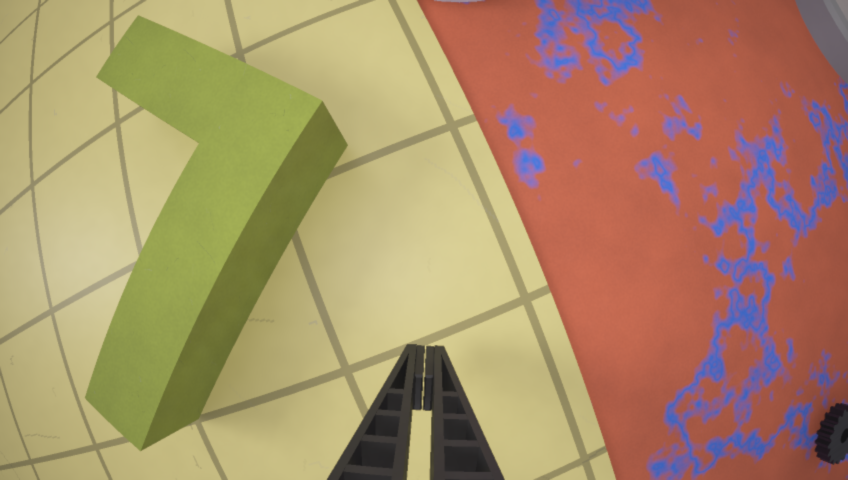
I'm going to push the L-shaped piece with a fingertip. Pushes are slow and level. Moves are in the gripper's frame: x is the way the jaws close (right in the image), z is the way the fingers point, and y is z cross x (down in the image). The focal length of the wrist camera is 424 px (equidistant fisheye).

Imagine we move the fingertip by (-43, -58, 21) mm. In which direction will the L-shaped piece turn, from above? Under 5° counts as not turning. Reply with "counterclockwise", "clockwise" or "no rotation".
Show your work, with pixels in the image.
The push goes from (424, 361) to (290, 136).
In the image, it goes mostly up.
The center of mass is at (199, 203). Projected to the push's height, it's at (204, 205).
The push's line passes right of the center of mass.
Pushing up, right of the center of mass, turns it counterclockwise.
Answer: counterclockwise

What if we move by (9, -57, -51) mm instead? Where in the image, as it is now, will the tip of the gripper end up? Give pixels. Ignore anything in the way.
(510, 163)

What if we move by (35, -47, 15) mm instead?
(560, 186)

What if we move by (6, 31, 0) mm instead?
(440, 445)

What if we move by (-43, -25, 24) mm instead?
(293, 242)
